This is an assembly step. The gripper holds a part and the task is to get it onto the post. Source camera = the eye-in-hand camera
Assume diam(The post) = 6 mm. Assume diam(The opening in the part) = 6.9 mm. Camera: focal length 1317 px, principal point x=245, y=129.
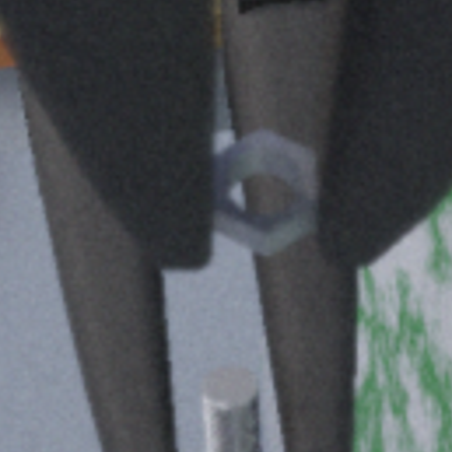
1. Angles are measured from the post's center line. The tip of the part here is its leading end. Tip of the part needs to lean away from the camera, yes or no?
No
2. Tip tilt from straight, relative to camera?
23.2° away from the camera.
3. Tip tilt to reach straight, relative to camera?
23.2° toward the camera.
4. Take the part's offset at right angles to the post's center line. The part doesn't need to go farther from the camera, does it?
No, it doesn't.
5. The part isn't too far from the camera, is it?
Yes, it is.
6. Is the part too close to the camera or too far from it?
Too far
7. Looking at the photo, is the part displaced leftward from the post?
No
